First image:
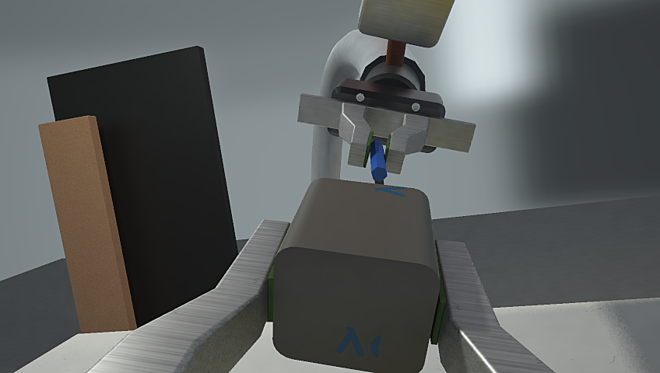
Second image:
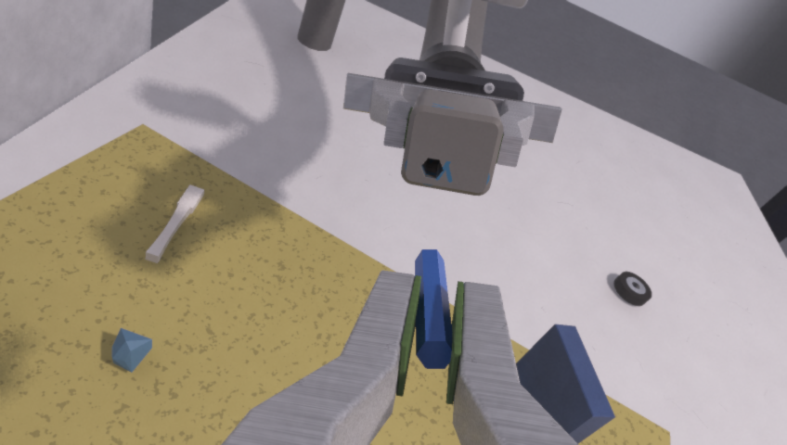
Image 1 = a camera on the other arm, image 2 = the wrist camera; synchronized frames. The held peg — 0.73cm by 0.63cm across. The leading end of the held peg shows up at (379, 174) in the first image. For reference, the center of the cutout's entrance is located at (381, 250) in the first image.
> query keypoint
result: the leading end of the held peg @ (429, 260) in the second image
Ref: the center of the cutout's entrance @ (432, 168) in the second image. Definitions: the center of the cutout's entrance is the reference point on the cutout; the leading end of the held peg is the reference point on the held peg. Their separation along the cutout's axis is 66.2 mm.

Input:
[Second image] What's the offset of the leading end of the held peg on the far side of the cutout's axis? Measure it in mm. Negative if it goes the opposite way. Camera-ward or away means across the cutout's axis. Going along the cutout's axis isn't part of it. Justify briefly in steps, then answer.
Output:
The second image: tip at (429, 260), cutout at (432, 168)
The first image: tip at (379, 174), cutout at (381, 250)
Let g be the gap along the axis, d the offset away from the second image's camera, and s the offset to the right in the second image
s ≈ 2.9 mm
In the second image it looks 22.7 mm out along the axis: 0.3 g + 0.95 d - 0.02 s = 22.7
In the first image it looks 32.6 mm out along the axis: 0.53 g - 0.84 d + 0.08 s = 32.6
Solving: g = 66.0 mm, d = 3.1 mm
Answer: 3.1
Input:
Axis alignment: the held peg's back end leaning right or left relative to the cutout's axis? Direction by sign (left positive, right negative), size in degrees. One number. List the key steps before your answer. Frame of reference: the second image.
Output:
Tip at (429, 260)
30 mm back along its center line: (434, 332)
If it were straight, that would be at (421, 329)
The difference has a component of 12.6 px right
At about 5.1 px/mm, that's 12.6 / 5.1 = 2.5 mm
Its back end leans asin(2.5 / 30) = 5° that way, so its tip points left
Answer: -5
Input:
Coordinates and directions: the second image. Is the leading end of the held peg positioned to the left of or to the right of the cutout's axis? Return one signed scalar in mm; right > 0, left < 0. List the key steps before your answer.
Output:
Tip at (429, 260), cutout at (432, 168)
Gap along the axis ≈ 66.2 mm
Pushed straight in, it lands at (438, 177)
Its miss has a component of 7.9 px right
Scale that way ≈ 2.75 px/mm
Offset = 7.9 / 2.75 = 2.9 mm
Answer: 2.9
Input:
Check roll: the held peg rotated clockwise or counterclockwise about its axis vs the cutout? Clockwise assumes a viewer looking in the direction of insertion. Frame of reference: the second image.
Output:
counterclockwise
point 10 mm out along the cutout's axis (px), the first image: (382, 233)
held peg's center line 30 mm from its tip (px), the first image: (376, 151)
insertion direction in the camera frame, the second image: [0.12, -0.38, 0.92]
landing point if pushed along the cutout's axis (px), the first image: (369, 258)
